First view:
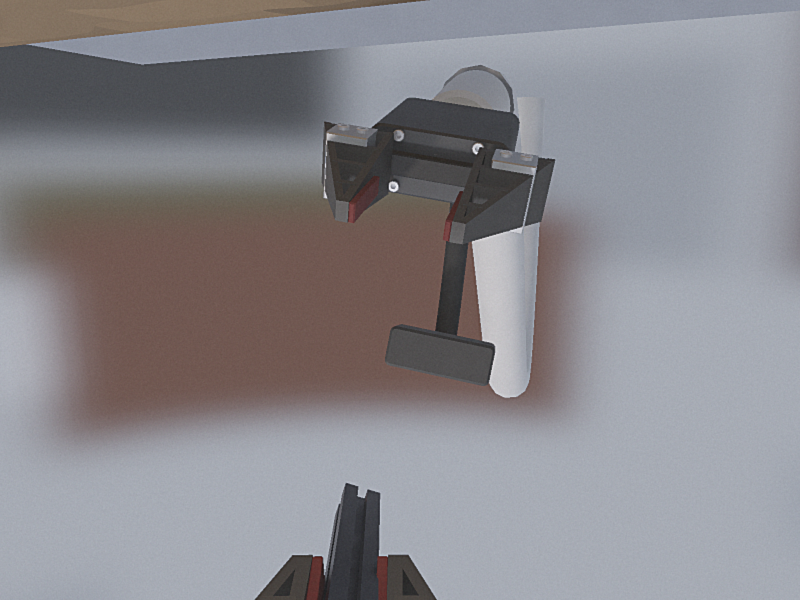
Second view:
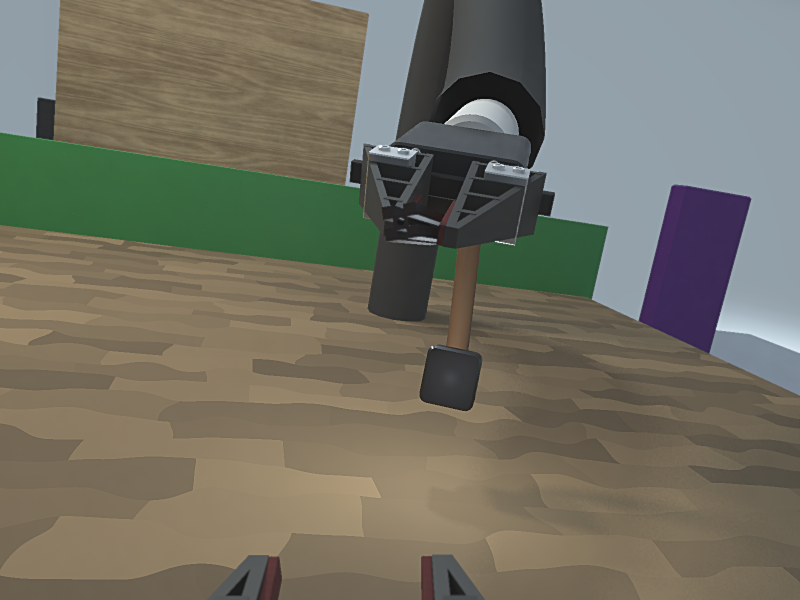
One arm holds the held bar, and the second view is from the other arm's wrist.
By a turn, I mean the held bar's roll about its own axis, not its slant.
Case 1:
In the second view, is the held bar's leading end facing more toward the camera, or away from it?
toward
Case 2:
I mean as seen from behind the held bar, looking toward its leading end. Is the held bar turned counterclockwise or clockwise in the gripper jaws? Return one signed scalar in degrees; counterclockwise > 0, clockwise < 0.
-18.3
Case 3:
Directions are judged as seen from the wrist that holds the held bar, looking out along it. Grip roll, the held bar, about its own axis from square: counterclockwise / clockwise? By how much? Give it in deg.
clockwise, 18.3°
